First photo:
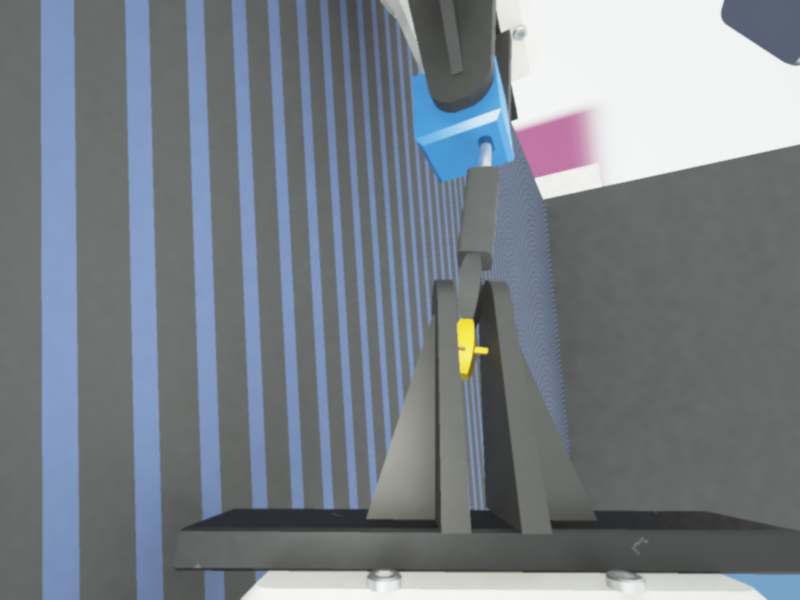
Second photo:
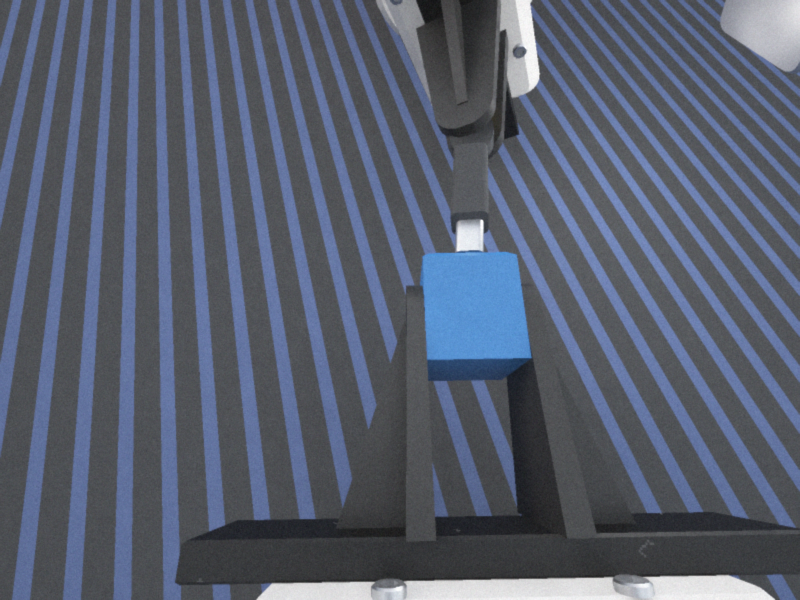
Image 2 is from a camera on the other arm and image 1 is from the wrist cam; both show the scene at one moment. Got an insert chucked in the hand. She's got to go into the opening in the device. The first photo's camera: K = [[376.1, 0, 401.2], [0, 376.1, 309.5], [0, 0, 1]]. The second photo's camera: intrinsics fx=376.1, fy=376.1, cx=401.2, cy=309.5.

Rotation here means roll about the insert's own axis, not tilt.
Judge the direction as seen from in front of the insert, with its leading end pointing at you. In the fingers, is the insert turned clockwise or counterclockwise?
clockwise
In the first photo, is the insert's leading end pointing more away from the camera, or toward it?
away
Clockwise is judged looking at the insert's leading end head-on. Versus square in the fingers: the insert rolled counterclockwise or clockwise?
clockwise
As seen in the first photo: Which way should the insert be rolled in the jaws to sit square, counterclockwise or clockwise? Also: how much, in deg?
clockwise, 13.2 degrees
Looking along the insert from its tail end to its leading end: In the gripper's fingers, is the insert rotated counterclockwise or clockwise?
counterclockwise
